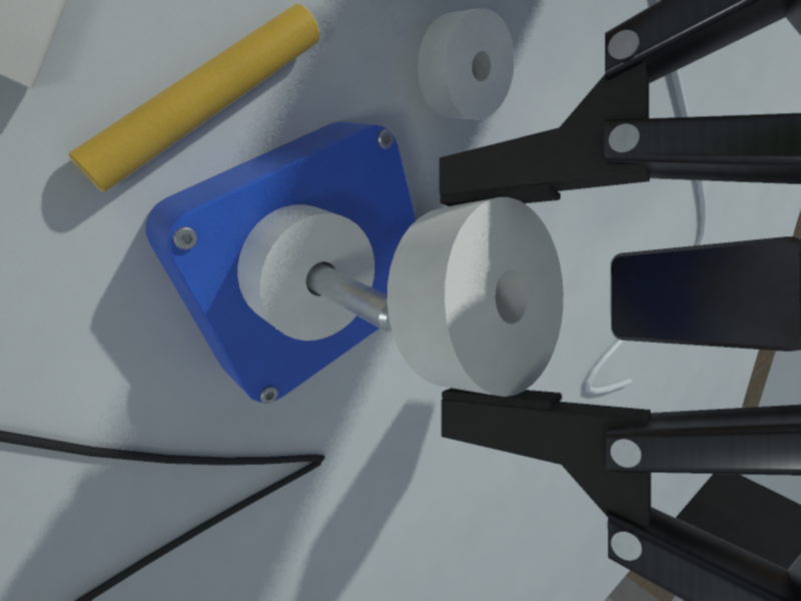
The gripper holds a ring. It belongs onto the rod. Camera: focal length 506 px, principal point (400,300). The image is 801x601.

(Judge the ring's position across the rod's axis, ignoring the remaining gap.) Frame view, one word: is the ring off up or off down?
up

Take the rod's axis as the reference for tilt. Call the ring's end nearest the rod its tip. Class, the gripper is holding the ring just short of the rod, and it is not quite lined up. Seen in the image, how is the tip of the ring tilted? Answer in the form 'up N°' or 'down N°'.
down 17°

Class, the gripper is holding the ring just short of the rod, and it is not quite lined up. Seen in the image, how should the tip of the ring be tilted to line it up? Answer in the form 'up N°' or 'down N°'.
up 17°
